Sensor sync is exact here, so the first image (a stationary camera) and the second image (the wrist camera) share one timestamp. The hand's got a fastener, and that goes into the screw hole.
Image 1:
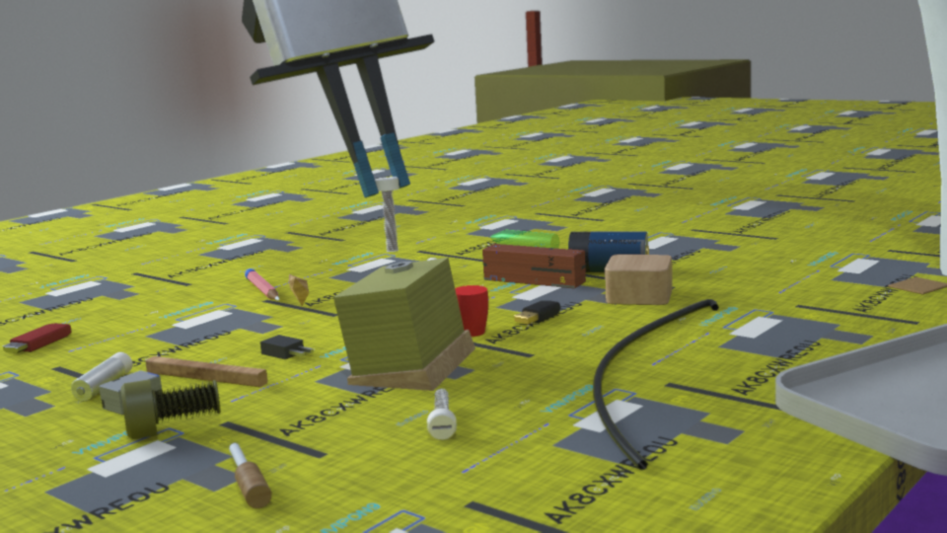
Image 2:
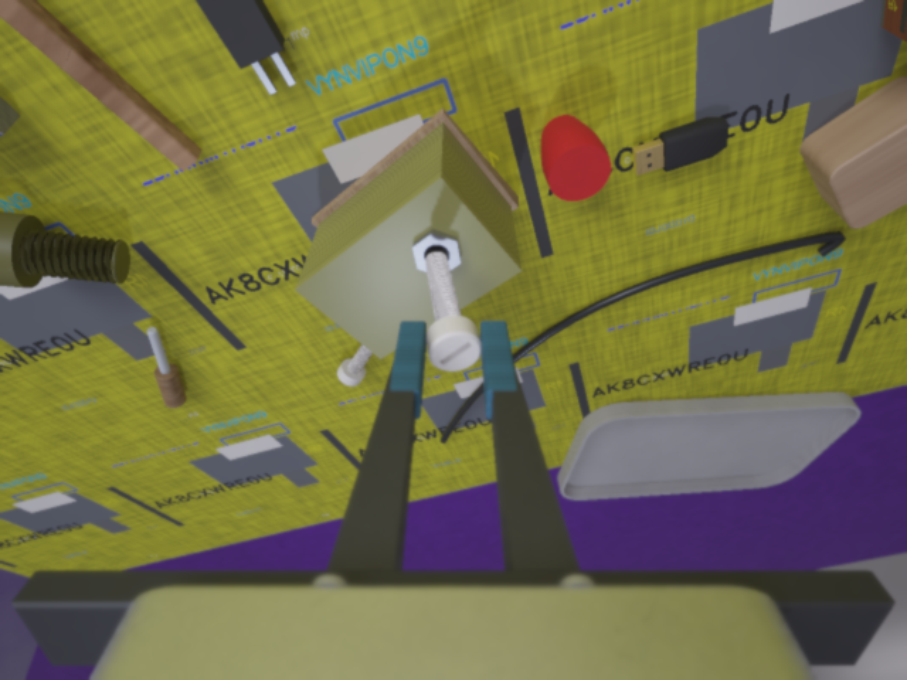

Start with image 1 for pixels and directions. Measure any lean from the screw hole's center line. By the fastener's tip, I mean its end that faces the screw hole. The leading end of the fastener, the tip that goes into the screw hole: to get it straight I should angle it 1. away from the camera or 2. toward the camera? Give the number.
1
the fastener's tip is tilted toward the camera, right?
yes
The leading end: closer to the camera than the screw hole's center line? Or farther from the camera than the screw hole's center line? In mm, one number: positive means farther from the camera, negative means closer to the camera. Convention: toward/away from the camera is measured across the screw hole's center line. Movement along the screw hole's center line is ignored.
3
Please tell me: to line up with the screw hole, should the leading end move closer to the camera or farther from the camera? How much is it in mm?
closer, 3 mm
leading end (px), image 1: [392, 251]
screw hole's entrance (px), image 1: [398, 265]
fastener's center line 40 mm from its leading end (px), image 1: [386, 188]
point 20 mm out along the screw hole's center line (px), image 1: [391, 234]
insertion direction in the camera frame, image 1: [0.21, 0.96, 0.19]
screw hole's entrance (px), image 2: [436, 255]
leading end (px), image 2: [436, 261]
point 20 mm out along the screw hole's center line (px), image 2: [435, 288]
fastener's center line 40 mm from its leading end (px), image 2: [452, 338]
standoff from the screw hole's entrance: 9 mm
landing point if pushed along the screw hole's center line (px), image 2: [436, 246]
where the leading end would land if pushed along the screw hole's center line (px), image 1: [395, 264]
